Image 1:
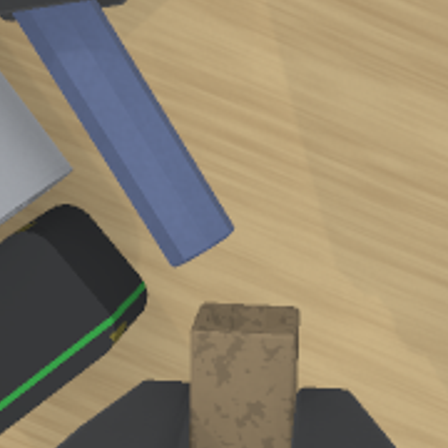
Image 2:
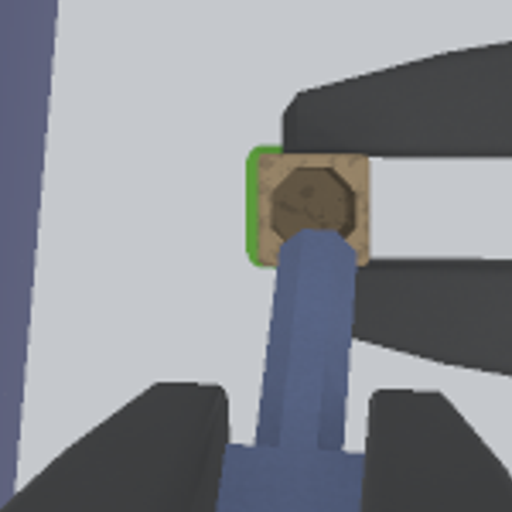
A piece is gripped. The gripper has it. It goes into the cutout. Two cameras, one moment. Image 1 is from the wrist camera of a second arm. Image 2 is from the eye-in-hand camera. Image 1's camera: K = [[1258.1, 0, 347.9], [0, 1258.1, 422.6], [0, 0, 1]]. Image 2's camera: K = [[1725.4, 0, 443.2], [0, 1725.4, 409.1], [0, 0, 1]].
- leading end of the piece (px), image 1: [204, 249]
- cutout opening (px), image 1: [246, 318]
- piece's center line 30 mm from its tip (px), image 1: [60, 15]
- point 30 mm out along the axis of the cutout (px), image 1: [252, 57]
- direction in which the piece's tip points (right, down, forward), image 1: [0.51, 0.83, 0.24]
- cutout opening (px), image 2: [314, 210]
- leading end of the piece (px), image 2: [318, 259]
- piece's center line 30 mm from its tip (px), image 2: [299, 450]
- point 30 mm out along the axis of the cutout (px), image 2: [323, 215]
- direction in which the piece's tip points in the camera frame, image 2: [0.00, -0.65, 0.76]
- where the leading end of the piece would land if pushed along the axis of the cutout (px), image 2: [315, 256]
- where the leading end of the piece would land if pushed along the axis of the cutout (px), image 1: [204, 316]
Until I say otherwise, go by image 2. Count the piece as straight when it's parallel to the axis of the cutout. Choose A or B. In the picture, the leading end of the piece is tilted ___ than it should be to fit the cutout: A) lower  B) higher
B
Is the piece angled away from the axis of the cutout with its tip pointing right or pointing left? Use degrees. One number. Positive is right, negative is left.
5
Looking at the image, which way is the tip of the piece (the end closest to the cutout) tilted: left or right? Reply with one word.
right
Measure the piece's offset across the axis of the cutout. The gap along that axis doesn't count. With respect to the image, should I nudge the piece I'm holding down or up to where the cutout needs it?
up
